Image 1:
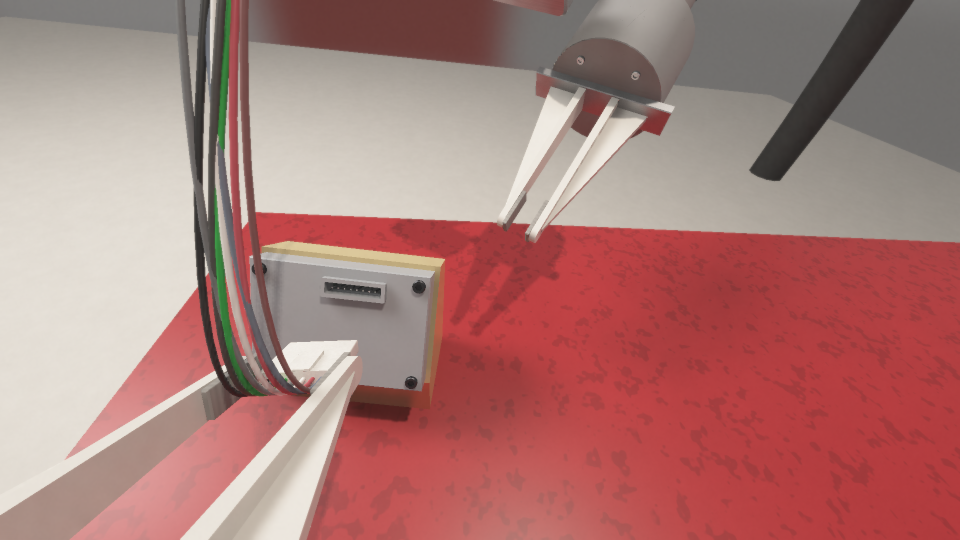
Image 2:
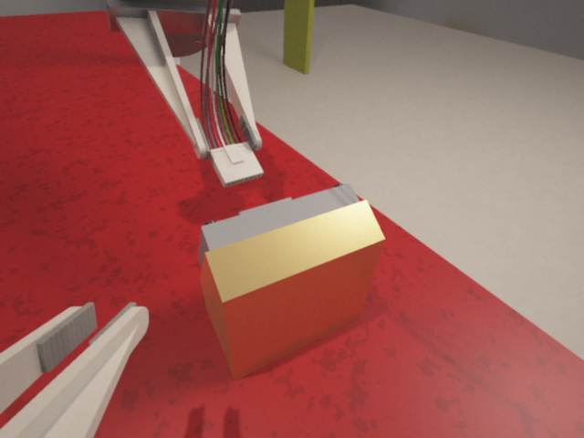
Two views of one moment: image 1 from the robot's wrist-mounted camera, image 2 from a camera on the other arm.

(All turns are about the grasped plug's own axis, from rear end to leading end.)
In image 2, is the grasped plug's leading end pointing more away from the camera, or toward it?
toward
